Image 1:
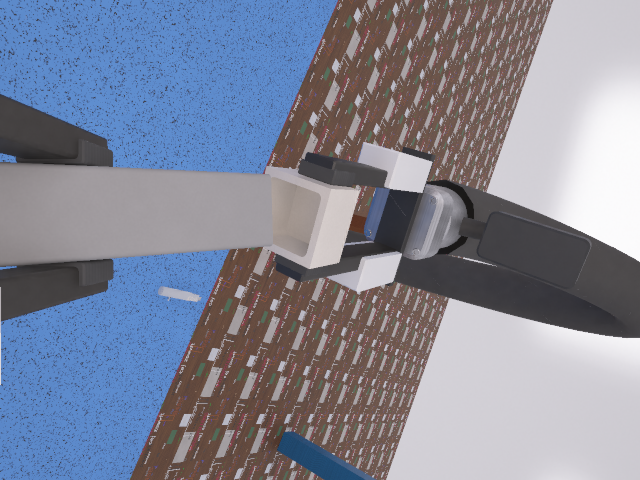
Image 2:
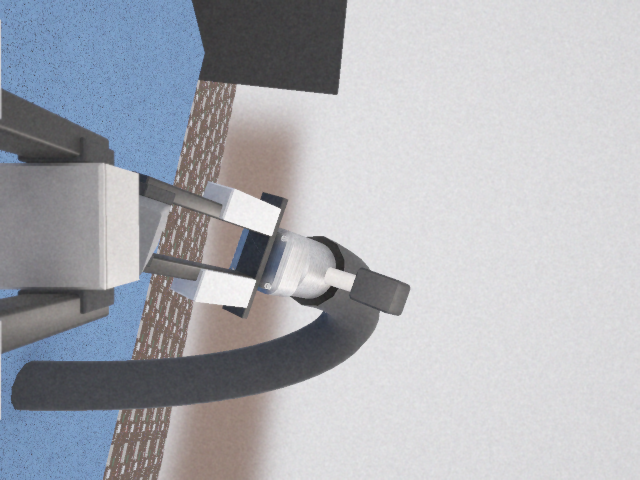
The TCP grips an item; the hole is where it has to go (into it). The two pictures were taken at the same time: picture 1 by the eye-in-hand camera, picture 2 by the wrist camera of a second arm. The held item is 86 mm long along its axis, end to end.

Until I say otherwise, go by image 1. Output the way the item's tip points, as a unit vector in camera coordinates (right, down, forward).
[0.75, -0.06, 0.65]
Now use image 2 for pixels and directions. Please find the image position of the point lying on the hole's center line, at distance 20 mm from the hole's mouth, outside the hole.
[112, 227]
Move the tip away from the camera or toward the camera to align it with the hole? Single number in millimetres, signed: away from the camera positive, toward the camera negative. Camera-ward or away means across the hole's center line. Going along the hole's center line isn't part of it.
-0.3
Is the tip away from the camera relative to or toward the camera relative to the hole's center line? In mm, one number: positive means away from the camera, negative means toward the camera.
0.3
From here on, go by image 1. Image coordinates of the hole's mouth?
[287, 216]
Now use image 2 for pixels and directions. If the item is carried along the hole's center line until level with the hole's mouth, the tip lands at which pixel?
[85, 234]
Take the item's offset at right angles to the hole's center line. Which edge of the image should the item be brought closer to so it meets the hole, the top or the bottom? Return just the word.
top
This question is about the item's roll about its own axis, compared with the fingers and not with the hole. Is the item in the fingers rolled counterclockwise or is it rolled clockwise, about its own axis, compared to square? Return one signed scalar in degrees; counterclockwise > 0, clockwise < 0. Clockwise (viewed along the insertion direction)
-0.2
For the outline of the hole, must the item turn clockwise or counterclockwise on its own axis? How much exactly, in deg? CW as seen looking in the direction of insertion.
19.7° clockwise
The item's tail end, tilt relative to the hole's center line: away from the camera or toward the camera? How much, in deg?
15.4° away
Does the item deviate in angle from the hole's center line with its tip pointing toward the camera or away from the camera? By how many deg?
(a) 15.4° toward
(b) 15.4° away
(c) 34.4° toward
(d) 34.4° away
a
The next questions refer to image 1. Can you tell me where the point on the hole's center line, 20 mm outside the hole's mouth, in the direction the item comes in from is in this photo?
[257, 217]
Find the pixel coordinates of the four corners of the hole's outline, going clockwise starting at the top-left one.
[270, 175], [322, 194], [305, 258], [256, 236]
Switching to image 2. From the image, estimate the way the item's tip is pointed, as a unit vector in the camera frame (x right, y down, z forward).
[0.27, 0.11, -0.96]
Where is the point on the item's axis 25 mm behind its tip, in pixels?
[125, 228]
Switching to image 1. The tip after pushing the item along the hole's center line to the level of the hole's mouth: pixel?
[288, 210]
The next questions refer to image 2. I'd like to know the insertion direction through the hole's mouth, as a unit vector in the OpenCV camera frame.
[0.00, 0.02, -1.00]
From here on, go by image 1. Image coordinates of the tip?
[252, 210]
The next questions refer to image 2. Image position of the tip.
[116, 234]
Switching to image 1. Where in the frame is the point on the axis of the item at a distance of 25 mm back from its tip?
[192, 211]
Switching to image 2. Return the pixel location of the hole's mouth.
[85, 226]
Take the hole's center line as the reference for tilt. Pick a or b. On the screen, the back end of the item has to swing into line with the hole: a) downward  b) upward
a
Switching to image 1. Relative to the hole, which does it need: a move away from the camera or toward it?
away
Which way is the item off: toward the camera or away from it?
Toward the camera, 0.7 mm.
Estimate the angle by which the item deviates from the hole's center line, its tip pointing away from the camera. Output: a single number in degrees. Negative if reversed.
-16.3
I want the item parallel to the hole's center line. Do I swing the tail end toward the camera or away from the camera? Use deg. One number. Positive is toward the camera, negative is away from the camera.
16.3
